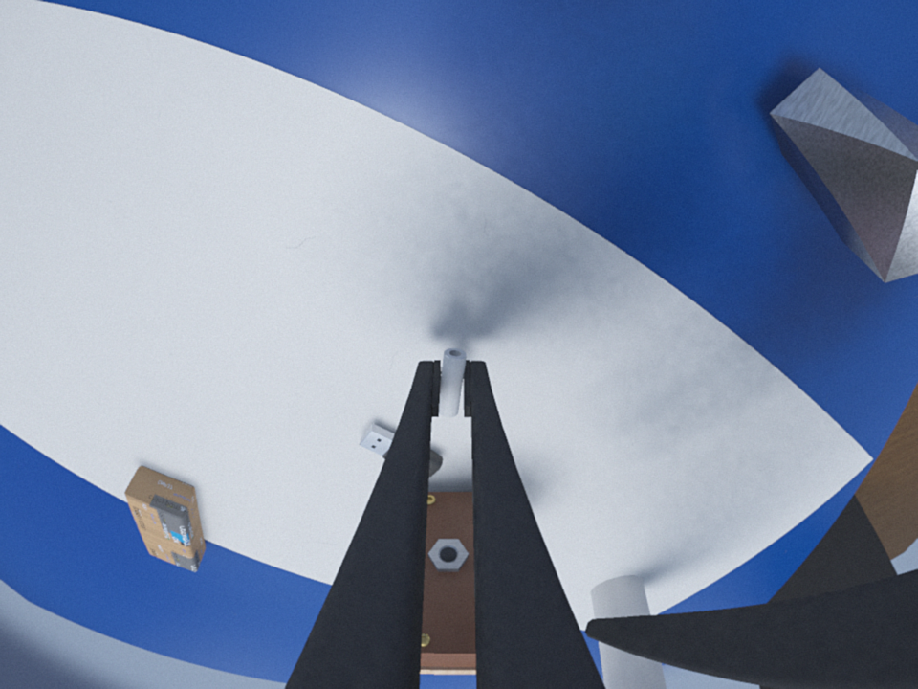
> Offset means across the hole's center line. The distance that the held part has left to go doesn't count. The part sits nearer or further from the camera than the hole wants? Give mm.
Further, 19 mm.
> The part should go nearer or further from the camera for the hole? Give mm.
Nearer, 19 mm.
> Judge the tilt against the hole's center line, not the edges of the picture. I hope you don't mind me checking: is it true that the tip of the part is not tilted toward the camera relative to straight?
No
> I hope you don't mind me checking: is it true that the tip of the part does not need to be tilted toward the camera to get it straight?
Yes
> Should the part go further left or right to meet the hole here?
left
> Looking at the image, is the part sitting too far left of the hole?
No
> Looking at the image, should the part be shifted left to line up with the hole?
Yes
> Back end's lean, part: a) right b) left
a
